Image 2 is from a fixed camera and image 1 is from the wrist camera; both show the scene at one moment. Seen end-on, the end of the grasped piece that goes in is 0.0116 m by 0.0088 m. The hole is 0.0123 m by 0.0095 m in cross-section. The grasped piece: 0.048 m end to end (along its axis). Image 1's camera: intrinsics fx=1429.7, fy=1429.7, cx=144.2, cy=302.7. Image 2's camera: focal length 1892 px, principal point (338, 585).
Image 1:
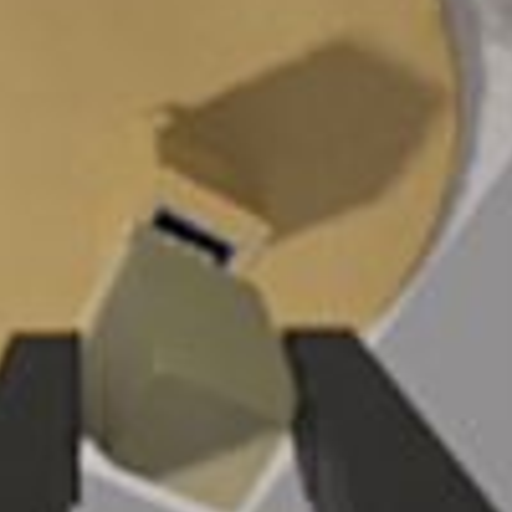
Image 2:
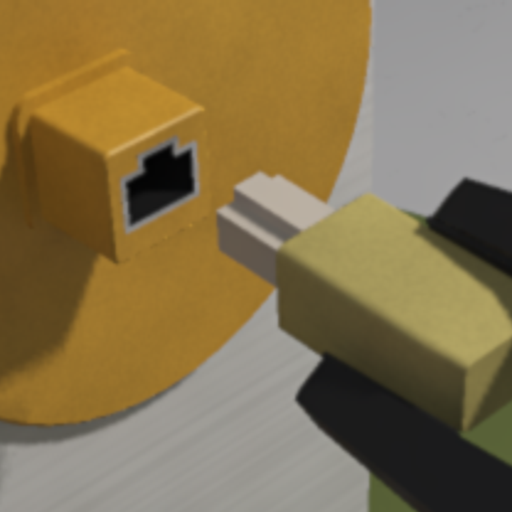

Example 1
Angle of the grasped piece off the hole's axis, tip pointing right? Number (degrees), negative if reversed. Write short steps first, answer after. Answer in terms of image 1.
Tip at (159, 259)
30 mm back along its center line: (181, 364)
If it were straight, that would be at (171, 370)
The difference has a component of 10.8 px right
At about 9.28 px/mm, that's 10.8 / 9.28 = 1.2 mm
Its back end leans asin(1.2 / 30) = 2° that way, so its tip points left
=> -2
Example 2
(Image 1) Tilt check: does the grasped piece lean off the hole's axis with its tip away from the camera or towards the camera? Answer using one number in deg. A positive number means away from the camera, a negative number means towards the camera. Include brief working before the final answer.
Tip at (159, 259)
30 mm back along its center line: (181, 364)
If it were straight, that would be at (171, 370)
The difference has a component of 5.5 px towards the camera
At about 8.19 px/mm, that's 5.5 / 8.19 = 0.7 mm
Its back end leans asin(0.7 / 30) = 1° that way, so its tip points away from the camera
=> +1
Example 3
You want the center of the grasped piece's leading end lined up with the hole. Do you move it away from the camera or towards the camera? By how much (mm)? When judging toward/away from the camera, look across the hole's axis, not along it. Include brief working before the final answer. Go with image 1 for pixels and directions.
Image 1: tip at (159, 259), hole at (185, 248)
Image 2: tip at (247, 211), hole at (160, 187)
Let g be the gap along the axis, d the offset away from image 1's camera, and s the offset to the right in image 1
s ≈ -3.6 mm
In image 1 it looks 0.8 mm out along the axis: 0.4 g + 0.92 d + 0.02 s = 0.8
In image 2 it looks 12.0 mm out along the axis: 0.76 g - 0.65 d - 0.08 s = 12.0
Solving: g = 11.8 mm, d = -4.2 mm
=> Away, 4.2 mm
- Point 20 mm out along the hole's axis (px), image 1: (195, 313)
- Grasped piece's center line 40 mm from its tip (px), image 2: (458, 346)
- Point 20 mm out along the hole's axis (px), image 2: (259, 244)
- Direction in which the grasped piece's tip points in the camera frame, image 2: [-0.70, -0.53, 0.48]
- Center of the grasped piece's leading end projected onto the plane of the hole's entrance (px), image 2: (189, 178)
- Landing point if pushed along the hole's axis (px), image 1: (155, 223)
